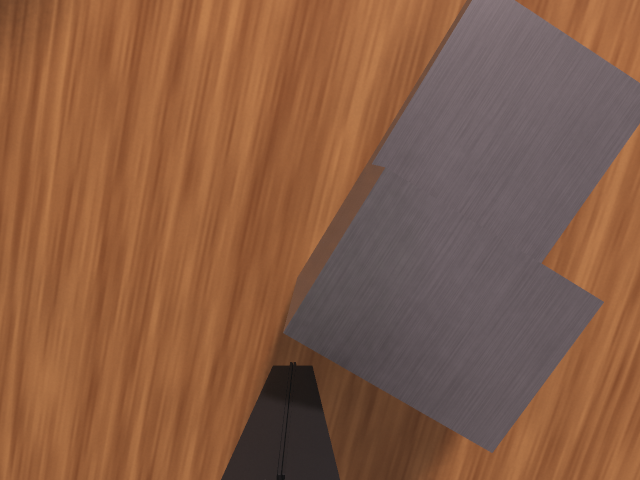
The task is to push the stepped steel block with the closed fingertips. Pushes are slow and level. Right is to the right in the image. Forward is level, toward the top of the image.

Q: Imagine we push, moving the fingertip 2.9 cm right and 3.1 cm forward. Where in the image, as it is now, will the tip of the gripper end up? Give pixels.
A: [402, 277]

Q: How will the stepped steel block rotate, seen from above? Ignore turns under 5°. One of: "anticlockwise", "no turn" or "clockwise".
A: no turn

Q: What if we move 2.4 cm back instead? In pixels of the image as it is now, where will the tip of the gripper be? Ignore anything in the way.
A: [294, 463]

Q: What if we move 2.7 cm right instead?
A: [389, 386]
